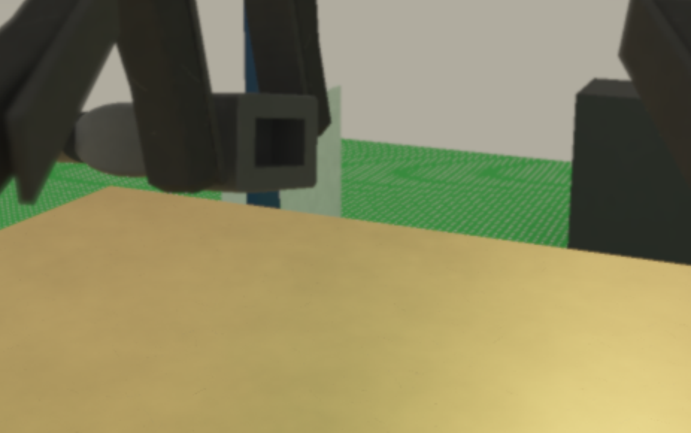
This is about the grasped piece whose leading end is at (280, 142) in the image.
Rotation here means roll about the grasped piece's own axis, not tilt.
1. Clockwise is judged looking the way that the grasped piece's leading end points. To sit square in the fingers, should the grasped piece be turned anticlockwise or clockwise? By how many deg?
15° clockwise
